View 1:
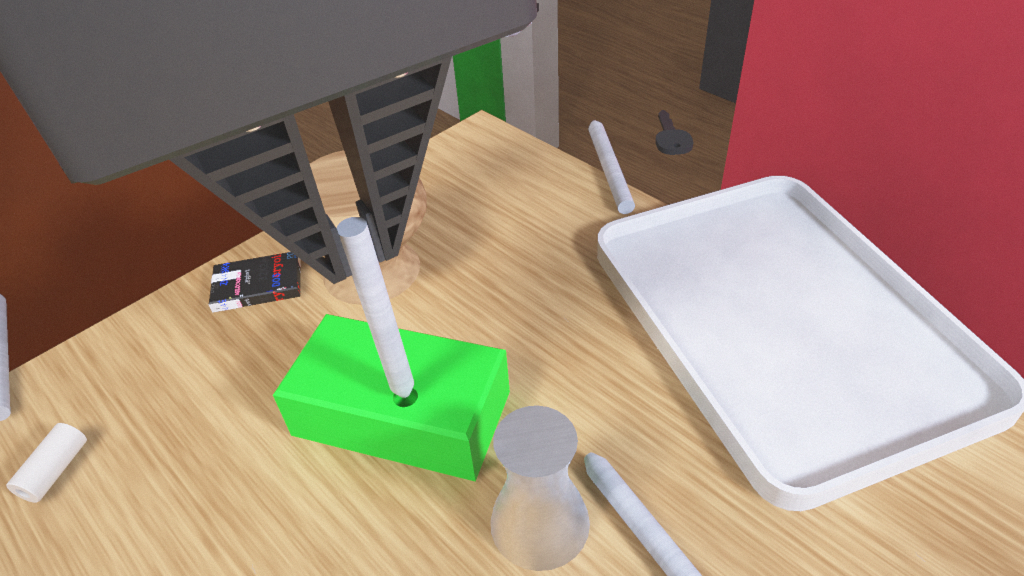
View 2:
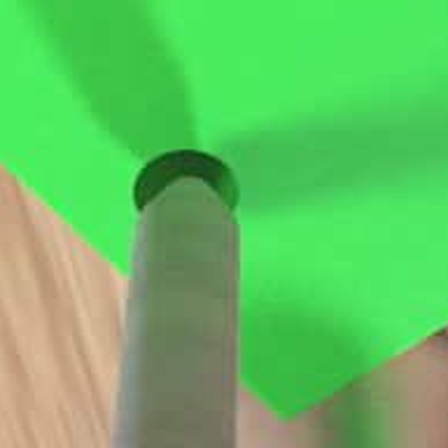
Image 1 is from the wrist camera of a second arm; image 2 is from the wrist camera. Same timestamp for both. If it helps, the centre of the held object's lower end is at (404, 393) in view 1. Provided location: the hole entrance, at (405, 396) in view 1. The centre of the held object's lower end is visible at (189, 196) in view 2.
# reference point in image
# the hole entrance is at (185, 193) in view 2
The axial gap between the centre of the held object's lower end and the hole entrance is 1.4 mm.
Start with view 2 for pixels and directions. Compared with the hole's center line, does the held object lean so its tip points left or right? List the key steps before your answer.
Tip at (189, 196)
20 mm back along its center line: (179, 359)
If it were straight, that would be at (190, 360)
The difference has a component of 10.7 px left
At about 13.82 px/mm, that's 10.7 / 13.82 = 0.8 mm
Its rear end leans asin(0.8 / 20) = 2° that way, so its tip points right
So: Right
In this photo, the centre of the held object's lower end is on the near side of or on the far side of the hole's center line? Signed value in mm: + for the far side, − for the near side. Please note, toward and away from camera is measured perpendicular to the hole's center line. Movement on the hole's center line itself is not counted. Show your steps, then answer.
View 2: tip at (189, 196), hole at (185, 193)
View 1: tip at (404, 393), hole at (405, 396)
Let g be the gap along the axis, d the offset away from view 2's camera, and s the offset to the right in view 2
s ≈ 0.3 mm
In view 2 it looks 0.3 mm out along the axis: 0.59 g + 0.81 d = 0.3
In view 1 it looks 1.4 mm out along the axis: 0.62 g - 0.75 d + 0.22 s = 1.4
Solving: g = 1.4 mm, d = -0.6 mm
So: -0.6
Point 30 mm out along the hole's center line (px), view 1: (391, 340)
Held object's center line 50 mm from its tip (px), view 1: (373, 295)
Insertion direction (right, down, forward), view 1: [0.05, 0.72, 0.70]
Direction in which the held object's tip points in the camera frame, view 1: [0.09, 0.70, 0.71]
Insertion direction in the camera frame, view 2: [-0.05, -0.51, 0.86]
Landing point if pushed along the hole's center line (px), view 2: (189, 186)
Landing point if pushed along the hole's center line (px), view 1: (405, 395)
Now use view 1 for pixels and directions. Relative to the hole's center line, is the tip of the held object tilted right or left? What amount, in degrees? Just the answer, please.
Right, 2°
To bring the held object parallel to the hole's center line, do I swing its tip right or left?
Left
